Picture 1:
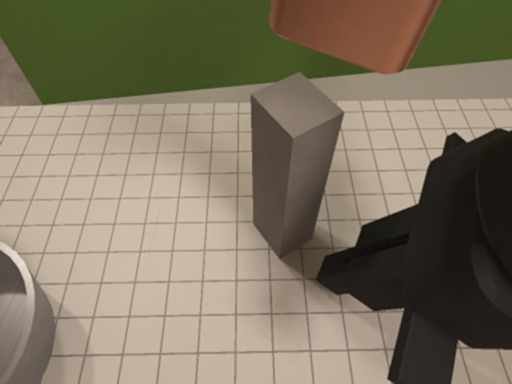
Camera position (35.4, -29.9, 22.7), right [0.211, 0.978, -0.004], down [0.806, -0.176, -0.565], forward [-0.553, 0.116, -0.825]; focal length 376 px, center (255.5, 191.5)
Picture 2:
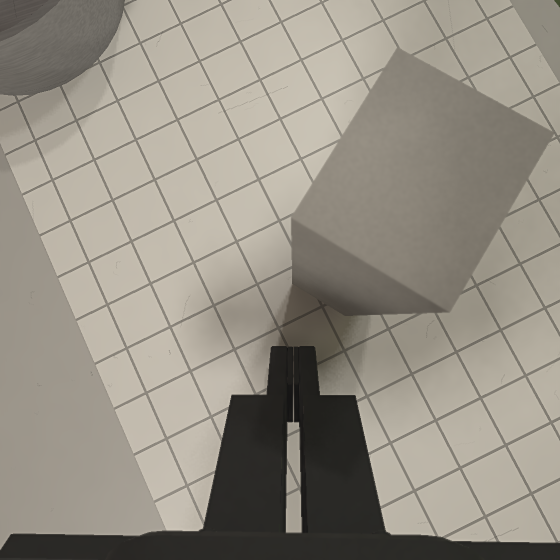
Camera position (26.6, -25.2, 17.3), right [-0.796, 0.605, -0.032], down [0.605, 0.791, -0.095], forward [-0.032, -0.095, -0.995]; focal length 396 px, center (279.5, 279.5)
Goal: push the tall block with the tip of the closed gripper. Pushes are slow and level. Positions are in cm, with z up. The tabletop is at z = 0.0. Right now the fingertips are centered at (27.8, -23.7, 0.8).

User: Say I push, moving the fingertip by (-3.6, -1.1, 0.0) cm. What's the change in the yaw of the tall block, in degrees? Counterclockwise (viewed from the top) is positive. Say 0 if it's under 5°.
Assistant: 33

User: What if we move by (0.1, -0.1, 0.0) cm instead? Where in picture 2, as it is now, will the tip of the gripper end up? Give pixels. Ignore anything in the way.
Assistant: (288, 363)

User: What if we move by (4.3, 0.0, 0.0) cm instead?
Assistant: (208, 429)

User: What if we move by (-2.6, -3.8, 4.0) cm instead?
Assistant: (287, 233)

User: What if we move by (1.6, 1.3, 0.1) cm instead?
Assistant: (279, 415)

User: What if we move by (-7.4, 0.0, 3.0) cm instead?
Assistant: (466, 241)
